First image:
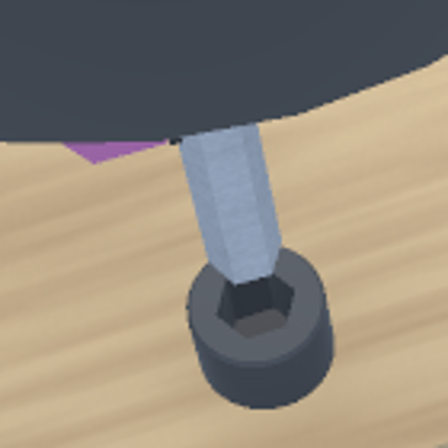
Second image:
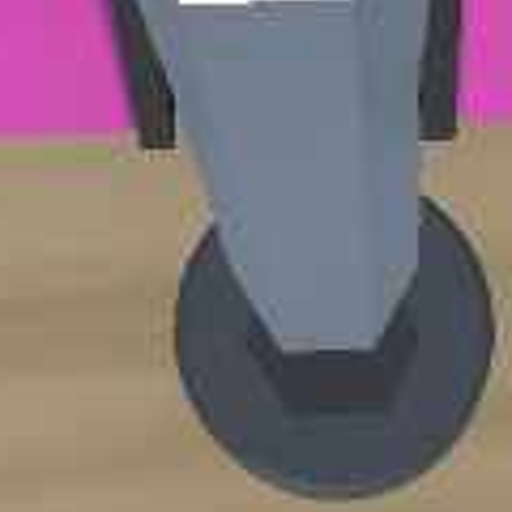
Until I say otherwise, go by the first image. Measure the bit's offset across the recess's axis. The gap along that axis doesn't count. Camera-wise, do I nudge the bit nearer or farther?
farther

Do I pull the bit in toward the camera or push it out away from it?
Push it out away from the camera, 1.3 mm.

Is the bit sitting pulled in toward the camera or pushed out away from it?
Pulled in toward the camera, 1.3 mm.

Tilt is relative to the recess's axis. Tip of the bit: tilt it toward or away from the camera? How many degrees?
Toward, 2°

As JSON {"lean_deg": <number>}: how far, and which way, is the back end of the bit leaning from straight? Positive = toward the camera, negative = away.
{"lean_deg": 2}

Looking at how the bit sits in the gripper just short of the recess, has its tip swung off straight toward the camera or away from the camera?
Its tip has swung 2° away from the camera.
